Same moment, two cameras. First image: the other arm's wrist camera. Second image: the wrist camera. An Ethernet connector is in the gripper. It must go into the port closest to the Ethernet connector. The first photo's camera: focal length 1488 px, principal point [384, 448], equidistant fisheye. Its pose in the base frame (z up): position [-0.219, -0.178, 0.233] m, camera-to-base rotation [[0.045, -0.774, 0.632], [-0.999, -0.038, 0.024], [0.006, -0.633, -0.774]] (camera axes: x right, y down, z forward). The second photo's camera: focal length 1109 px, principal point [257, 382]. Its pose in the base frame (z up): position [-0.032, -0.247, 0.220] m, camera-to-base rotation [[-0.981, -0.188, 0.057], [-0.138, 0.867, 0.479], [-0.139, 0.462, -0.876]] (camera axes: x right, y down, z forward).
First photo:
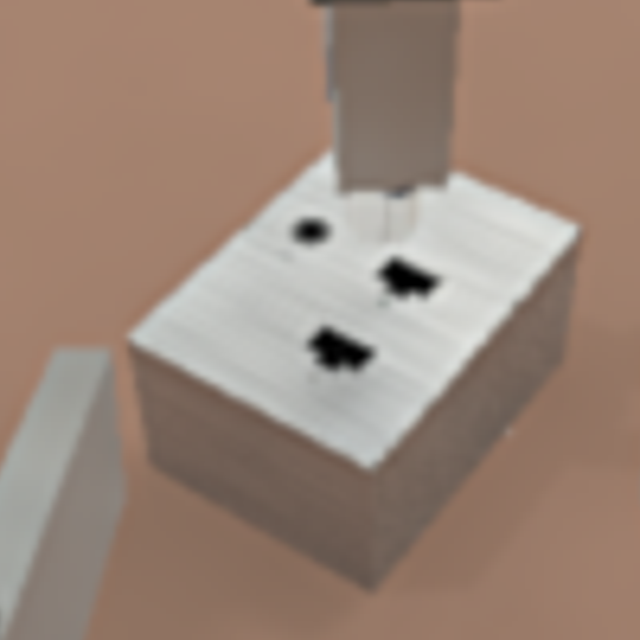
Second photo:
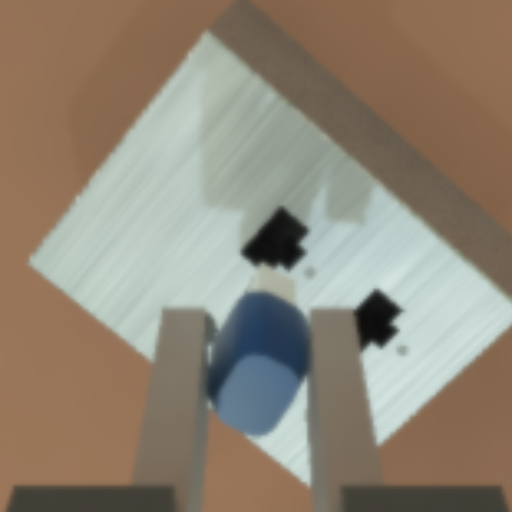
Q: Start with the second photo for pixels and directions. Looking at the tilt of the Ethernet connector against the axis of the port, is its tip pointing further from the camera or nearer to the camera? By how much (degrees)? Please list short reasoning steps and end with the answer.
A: If it were straight, the Ethernet connector would be seen about 25° from end-on
It's seen about 23° from end-on
Its rear end leans 25 - 23 = 2° nearer to the camera, so its tip points further from the camera
Final answer: 2° further
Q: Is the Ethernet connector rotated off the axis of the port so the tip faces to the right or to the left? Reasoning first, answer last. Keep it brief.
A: Tip at [261, 300]
30 mm back along its center line: [257, 381]
If it were straight, that would be at [232, 383]
The difference has a component of 22.3 px to the right
At about 7.0 px/mm, that's 22.3 / 7.0 = 3.2 mm
Its rear end leans asin(3.2 / 30) = 6° that way, so its tip points to the left
Final answer: left
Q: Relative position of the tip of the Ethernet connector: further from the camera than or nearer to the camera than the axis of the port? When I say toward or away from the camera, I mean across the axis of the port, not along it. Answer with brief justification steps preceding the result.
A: The second photo: tip at [261, 300], port at [274, 241]
The first photo: tip at [380, 224], port at [409, 277]
Let g be the gap along the axis, d the offset away from the second photo's camera, and s the offset to the right in the second photo
s ≈ 1.2 mm
In the second photo it looks 9.7 mm out along the axis: 0.37 g + 0.93 d - 0.01 s = 9.7
In the first photo it looks 9.4 mm out along the axis: 0.72 g + 0.13 d - 0.69 s = 9.4
Solving: g = 13.3 mm, d = 5.2 mm
Final answer: further
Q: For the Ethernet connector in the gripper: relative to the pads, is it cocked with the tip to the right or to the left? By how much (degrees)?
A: 1° right
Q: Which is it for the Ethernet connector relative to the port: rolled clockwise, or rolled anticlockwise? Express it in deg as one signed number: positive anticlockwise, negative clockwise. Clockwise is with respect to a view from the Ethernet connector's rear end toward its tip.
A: 10
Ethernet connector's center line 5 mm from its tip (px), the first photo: [381, 206]
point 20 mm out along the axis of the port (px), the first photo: [411, 197]
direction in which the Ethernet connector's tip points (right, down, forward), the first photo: [-0.04, 0.54, 0.84]
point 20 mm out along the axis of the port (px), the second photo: [258, 286]
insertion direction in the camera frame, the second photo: [0.14, -0.46, 0.88]
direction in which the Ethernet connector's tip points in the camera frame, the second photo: [0.02, -0.45, 0.89]
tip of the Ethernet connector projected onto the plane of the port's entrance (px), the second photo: [271, 269]
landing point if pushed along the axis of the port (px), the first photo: [380, 277]
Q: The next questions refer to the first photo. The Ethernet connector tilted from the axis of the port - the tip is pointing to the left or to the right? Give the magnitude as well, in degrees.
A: 2° left
